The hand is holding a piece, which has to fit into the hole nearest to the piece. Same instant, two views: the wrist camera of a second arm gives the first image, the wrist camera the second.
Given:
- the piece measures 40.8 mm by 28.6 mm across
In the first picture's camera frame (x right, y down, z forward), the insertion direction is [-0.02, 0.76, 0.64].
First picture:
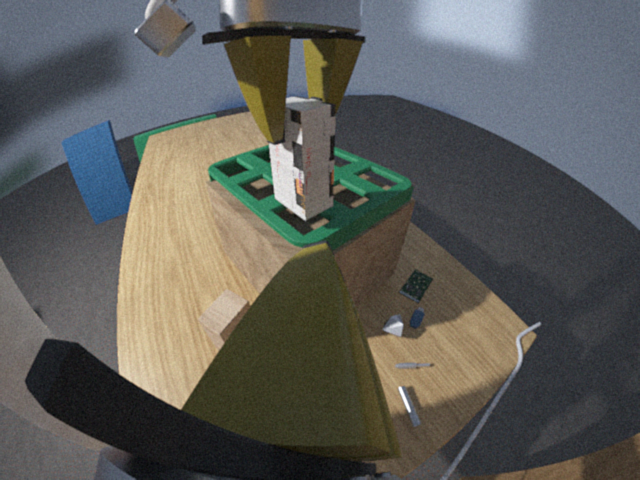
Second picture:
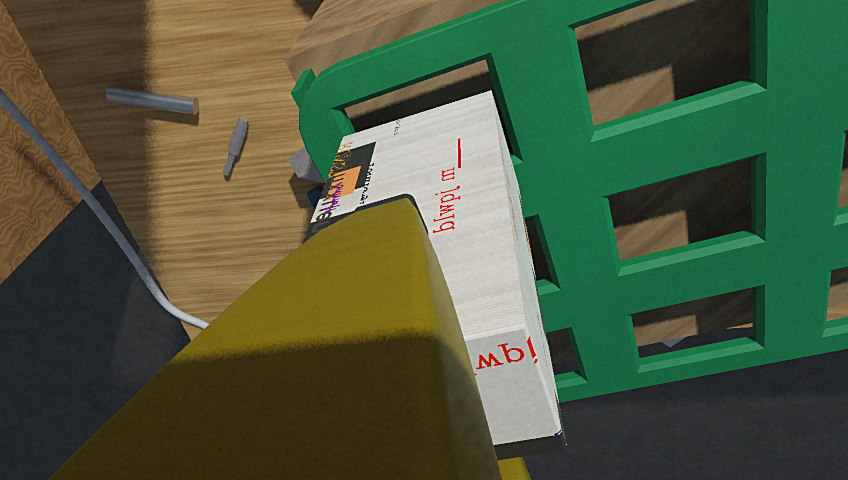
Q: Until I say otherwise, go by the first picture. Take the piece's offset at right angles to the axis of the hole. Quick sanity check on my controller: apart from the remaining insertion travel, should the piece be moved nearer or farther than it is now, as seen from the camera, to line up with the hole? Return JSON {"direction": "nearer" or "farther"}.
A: {"direction": "nearer"}
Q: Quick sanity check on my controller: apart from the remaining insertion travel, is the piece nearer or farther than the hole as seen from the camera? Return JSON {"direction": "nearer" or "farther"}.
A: {"direction": "farther"}
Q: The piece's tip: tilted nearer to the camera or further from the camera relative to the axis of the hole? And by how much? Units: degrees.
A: Further, 1°
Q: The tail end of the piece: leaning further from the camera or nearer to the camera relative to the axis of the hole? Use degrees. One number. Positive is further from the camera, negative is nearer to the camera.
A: -1
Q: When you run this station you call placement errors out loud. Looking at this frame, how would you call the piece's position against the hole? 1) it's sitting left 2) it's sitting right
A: 2
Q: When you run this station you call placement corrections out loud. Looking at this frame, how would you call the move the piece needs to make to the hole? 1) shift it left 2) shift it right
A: 1
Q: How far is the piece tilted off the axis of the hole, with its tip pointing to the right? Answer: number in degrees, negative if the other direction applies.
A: 1
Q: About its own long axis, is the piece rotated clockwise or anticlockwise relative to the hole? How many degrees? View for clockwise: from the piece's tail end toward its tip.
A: Clockwise, 1°
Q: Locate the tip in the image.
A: (303, 202)
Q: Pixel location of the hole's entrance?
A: (301, 213)
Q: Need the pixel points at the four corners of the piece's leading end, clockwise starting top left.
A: (276, 198), (301, 187), (332, 206), (305, 220)
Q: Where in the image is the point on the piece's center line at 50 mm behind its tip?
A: (300, 146)
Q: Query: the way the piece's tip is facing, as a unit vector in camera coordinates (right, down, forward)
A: [0.00, 0.75, 0.66]
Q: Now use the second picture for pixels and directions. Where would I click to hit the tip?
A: (432, 160)
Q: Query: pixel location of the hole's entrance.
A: (429, 136)
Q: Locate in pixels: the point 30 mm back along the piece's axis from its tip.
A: (428, 222)
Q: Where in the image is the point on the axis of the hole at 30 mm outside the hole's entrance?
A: (426, 192)
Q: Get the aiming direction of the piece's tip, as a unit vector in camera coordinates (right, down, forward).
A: [0.05, -0.59, 0.81]
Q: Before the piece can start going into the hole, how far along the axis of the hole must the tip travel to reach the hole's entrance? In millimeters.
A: 10.3 mm
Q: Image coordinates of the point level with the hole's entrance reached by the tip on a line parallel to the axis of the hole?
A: (433, 143)
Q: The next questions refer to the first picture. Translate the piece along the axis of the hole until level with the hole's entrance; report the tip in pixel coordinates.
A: (303, 212)
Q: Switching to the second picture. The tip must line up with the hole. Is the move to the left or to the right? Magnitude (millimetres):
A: Left, 1.3 mm
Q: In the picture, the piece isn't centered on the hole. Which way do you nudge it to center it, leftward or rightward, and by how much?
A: Leftward, 1.3 mm
